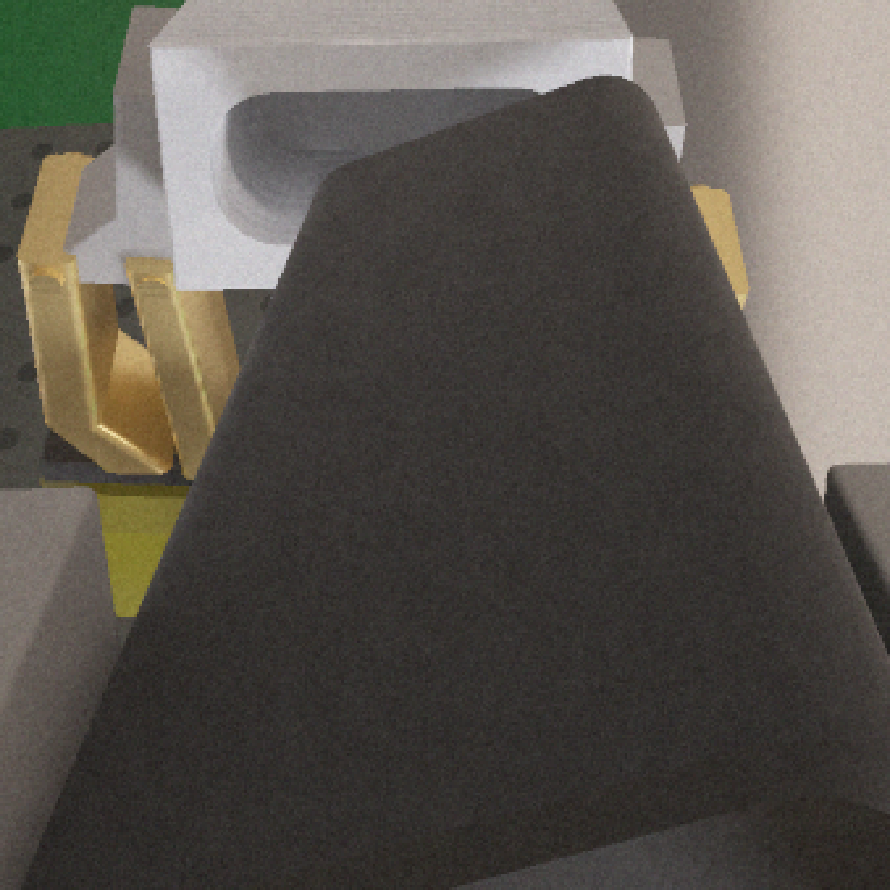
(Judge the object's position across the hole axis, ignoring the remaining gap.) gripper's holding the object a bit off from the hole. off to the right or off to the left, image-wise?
to the right
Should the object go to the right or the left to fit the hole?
It should go to the left.
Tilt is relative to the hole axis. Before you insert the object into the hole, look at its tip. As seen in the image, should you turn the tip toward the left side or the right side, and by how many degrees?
The left side, 2 degrees
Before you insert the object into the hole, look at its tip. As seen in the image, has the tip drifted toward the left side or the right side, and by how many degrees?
The right side, 2 degrees
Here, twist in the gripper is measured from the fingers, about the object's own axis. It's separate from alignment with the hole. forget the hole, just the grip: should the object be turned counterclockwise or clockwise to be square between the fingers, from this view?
clockwise
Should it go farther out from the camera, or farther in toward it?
Farther out from the camera, 2.2 mm.
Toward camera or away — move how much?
2.2 mm away from the camera.
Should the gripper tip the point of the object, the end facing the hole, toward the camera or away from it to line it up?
Toward the camera
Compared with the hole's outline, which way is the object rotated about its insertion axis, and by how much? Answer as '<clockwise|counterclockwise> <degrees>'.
counterclockwise 20
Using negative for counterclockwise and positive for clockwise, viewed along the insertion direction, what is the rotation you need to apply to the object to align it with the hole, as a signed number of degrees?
+20°
